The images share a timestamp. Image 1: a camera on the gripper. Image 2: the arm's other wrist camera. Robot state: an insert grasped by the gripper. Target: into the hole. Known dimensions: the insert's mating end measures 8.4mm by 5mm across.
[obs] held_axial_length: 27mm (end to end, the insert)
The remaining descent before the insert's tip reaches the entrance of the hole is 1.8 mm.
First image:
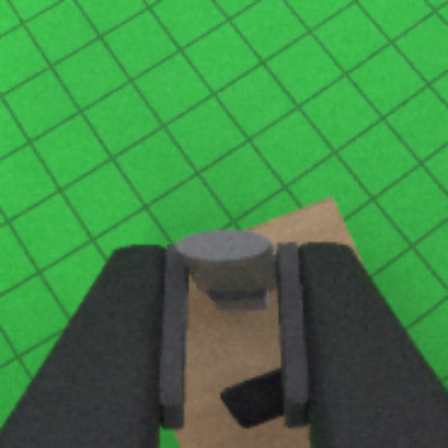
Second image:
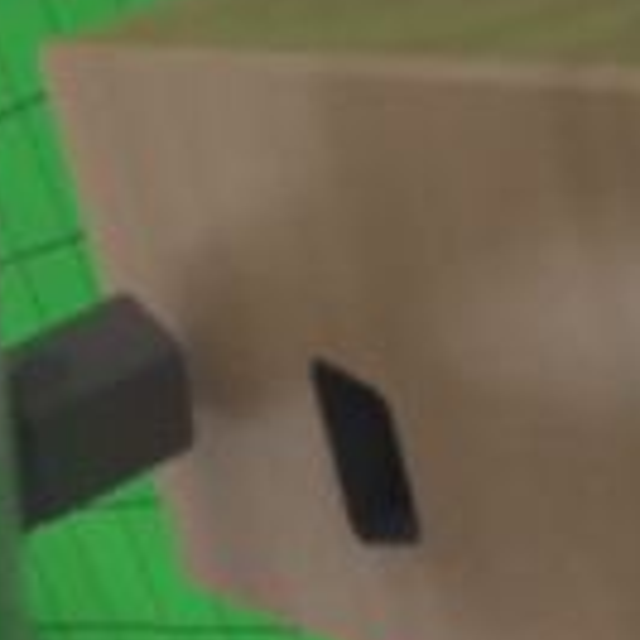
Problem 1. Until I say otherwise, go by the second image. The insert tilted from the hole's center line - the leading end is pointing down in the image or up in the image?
up
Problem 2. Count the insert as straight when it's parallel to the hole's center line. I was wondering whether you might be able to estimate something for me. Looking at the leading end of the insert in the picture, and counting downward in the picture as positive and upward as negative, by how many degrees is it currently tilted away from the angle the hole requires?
-3°
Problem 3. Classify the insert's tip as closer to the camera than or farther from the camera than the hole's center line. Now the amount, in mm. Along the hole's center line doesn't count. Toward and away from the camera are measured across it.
farther, 11.8 mm
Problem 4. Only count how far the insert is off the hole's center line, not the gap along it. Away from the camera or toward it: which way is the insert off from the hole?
away
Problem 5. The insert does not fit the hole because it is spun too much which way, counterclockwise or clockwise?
clockwise
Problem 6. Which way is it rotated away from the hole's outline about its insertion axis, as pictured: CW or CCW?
CW
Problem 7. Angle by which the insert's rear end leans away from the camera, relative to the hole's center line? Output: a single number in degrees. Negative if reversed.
2
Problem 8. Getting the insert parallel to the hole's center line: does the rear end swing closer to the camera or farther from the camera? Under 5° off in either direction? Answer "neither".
neither
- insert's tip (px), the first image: [241, 291]
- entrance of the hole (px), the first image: [261, 399]
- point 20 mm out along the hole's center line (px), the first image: [263, 383]
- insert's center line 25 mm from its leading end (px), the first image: [224, 248]
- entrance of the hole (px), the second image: [367, 459]
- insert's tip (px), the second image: [161, 375]
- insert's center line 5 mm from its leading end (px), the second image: [76, 419]
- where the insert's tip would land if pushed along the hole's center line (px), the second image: [192, 361]
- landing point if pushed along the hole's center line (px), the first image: [242, 294]
